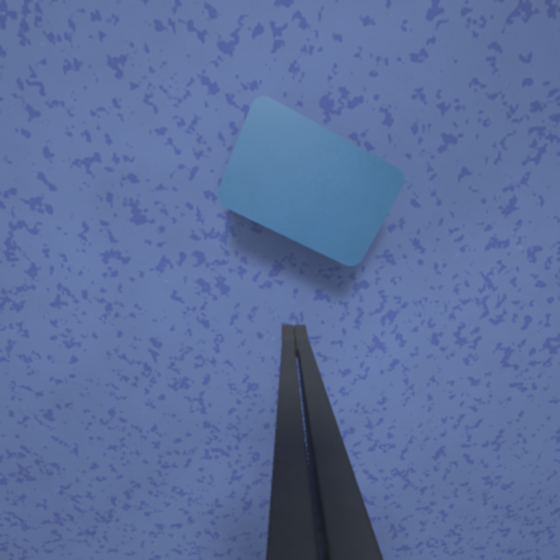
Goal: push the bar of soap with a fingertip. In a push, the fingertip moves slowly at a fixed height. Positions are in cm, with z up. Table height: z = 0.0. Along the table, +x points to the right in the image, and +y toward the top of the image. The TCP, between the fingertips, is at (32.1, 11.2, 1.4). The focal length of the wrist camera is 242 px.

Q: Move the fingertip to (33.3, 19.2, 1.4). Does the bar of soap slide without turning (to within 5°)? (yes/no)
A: no

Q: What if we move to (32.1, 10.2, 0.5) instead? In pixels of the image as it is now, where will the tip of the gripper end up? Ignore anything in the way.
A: (292, 337)

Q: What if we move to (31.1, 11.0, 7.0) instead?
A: (276, 397)

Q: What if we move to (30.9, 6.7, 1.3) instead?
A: (274, 391)

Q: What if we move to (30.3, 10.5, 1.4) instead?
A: (264, 340)

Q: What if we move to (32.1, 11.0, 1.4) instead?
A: (293, 332)
